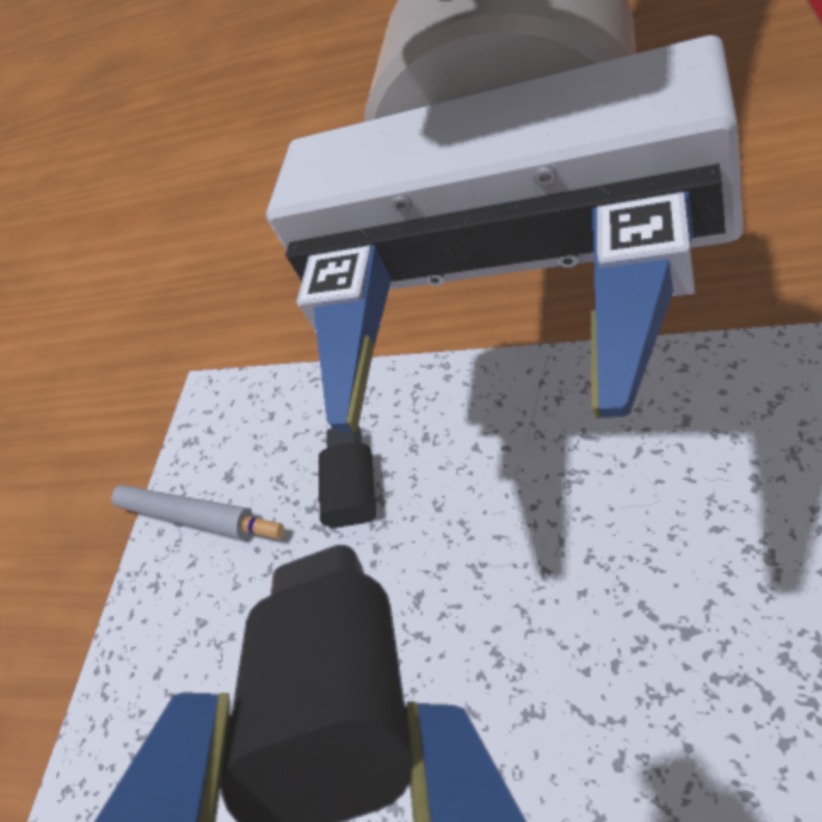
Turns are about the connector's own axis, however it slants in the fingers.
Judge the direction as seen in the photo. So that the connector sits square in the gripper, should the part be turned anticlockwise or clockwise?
Clockwise
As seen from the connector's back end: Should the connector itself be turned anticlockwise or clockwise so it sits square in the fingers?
Clockwise
